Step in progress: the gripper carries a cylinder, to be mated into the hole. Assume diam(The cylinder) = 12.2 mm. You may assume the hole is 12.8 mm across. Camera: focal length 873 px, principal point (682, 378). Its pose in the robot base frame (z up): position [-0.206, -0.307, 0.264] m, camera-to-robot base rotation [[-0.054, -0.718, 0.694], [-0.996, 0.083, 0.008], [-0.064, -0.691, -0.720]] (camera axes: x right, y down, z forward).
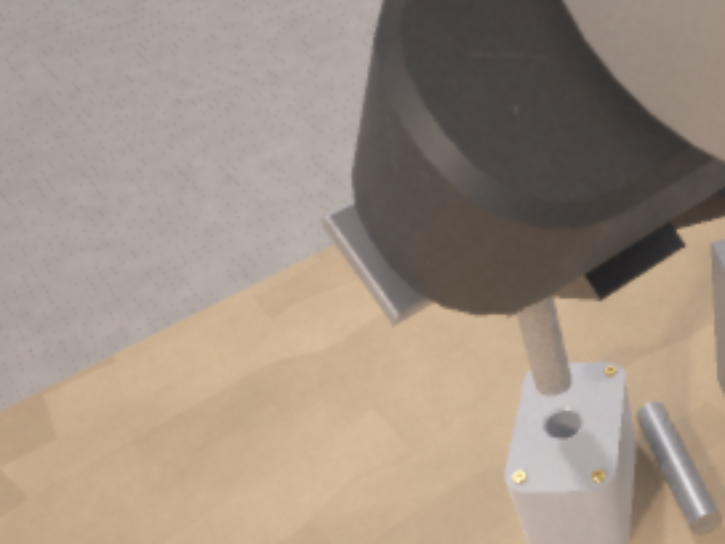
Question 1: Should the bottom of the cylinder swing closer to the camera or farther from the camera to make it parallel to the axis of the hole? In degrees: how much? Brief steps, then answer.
If it were straight, the cylinder would be seen about 45° from end-on
It's seen about 45° from end-on
Its top leans 45 - 45 = 0°
Final answer: 0 degrees
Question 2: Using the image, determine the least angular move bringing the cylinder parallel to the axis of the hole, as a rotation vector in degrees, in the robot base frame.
[0, 0, 0]
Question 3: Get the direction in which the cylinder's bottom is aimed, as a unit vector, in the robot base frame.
[0.00, 0.00, -1.00]
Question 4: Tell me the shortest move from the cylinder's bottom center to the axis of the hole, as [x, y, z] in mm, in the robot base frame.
[0.0, 0.1, 0.0]
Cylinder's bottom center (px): (553, 382)
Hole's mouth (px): (563, 422)
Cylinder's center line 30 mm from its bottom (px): (536, 314)
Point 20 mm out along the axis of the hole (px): (553, 382)
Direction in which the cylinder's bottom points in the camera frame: [0.06, 0.69, 0.72]
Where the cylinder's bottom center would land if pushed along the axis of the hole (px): (563, 422)
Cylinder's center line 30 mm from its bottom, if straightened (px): (537, 314)
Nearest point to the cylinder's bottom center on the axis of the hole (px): (553, 382)
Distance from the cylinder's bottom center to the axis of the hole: 0.1 mm
